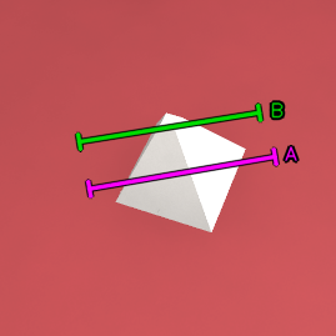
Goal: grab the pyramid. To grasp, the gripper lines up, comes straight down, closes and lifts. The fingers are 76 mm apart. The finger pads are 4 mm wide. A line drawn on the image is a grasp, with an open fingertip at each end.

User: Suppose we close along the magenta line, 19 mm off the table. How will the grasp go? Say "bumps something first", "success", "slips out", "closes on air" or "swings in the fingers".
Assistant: slips out
